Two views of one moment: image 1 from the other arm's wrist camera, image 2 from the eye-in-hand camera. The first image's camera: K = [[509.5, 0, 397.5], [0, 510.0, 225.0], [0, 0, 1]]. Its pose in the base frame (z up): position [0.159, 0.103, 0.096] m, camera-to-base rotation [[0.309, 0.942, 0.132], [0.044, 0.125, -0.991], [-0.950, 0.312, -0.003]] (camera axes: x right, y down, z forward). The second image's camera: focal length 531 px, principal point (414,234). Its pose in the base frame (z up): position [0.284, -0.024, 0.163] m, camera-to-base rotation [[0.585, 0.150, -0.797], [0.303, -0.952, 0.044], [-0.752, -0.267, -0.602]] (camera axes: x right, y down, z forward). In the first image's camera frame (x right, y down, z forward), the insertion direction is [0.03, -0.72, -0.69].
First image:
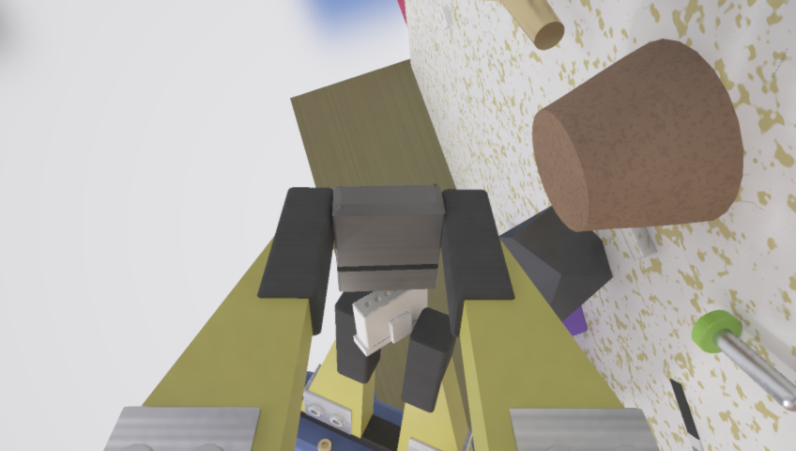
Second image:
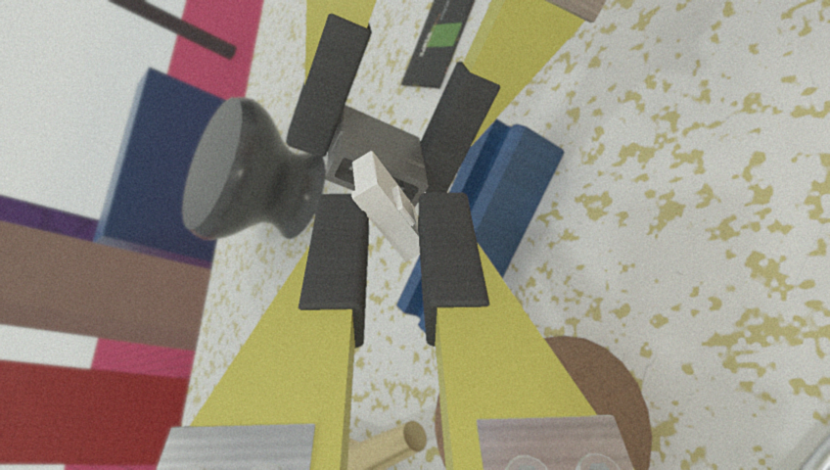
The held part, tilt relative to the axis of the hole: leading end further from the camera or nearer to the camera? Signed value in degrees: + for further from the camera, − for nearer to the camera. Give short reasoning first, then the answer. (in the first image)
Leading end at (390,291)
10 mm back along its center line: (392,318)
If it were straight, that would be at (390,317)
The difference has a component of 0.8 px nearer to the camera
At about 3.4 px/mm, that's 0.8 / 3.4 = 0.2 mm
Its tail end leans asin(0.2 / 10) = 1° that way, so its leading end points further from the camera
=> 1
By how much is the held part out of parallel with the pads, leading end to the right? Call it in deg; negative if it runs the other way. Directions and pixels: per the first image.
-6
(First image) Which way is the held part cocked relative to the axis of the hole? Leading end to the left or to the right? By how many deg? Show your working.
Leading end at (390,291)
10 mm back along its center line: (392,318)
If it were straight, that would be at (390,317)
The difference has a component of 2.8 px to the right
At about 4.14 px/mm, that's 2.8 / 4.14 = 0.7 mm
Its tail end leans asin(0.7 / 10) = 4° that way, so its leading end points to the left
=> Left, 4°
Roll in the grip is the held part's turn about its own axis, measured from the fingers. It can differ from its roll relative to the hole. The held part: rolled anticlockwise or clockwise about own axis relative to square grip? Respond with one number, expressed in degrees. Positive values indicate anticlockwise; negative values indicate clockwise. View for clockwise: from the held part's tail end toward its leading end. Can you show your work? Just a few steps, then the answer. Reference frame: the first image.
Across its leading end, its midline runs from (357,310) to (421,273)
Square in the fingers, that would run from (374,320) to (405,264)
So it's rolled about 31° anticlockwise
=> 31
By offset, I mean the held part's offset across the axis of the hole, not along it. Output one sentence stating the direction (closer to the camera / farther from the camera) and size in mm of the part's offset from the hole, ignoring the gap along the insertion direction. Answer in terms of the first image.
The part is 1.7 mm closer to the camera.
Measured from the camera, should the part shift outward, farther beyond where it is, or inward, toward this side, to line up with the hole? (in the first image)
Outward
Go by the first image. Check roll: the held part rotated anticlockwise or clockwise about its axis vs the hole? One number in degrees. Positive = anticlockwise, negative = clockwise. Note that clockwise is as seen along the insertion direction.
-32
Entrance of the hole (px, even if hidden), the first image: (386,275)
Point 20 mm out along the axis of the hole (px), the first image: (385,327)
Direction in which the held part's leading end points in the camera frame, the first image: [-0.04, -0.74, -0.67]
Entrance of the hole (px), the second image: (377,182)
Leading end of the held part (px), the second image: (384,186)
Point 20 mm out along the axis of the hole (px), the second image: (379,238)
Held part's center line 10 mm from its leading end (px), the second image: (390,213)
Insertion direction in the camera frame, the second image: [-0.08, -0.61, 0.79]
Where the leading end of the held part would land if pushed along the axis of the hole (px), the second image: (384,177)
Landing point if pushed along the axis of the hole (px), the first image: (391,281)
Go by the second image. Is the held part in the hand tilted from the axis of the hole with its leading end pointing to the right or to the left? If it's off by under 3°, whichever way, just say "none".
Left
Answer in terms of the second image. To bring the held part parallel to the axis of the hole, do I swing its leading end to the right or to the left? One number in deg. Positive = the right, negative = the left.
4
